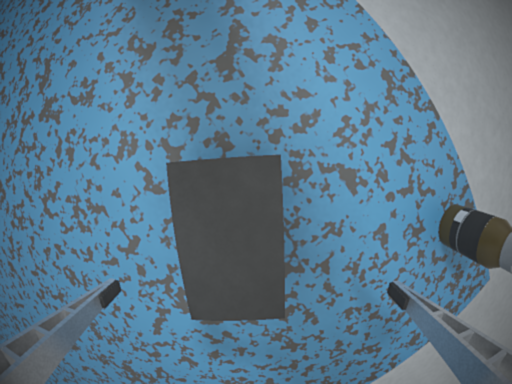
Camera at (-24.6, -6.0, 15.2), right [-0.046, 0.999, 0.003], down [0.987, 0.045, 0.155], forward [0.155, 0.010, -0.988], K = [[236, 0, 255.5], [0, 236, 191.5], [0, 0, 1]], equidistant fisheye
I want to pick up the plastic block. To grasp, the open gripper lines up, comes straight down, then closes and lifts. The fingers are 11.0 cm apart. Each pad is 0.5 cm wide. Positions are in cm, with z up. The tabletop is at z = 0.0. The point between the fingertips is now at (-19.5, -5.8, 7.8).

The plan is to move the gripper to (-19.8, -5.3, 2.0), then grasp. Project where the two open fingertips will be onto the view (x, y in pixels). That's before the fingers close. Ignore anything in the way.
(173, 234) and (350, 235)

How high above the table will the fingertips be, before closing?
2.0 cm

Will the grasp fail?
No

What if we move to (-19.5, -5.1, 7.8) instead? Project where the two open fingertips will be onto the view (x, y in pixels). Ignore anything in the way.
(134, 288) and (400, 285)

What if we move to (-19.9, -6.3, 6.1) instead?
(128, 258) and (364, 261)

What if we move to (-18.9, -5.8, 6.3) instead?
(137, 280) and (370, 282)

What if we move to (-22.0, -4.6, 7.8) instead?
(137, 230) and (422, 228)
